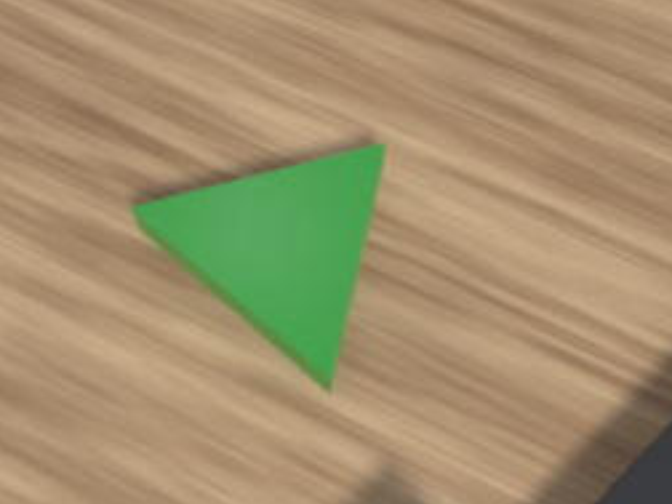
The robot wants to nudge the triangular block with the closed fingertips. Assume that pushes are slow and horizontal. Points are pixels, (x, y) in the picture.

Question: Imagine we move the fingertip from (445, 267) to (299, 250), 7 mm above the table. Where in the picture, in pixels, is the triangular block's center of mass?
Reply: (283, 249)

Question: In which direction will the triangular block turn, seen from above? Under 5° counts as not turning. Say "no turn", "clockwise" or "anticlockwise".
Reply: no turn
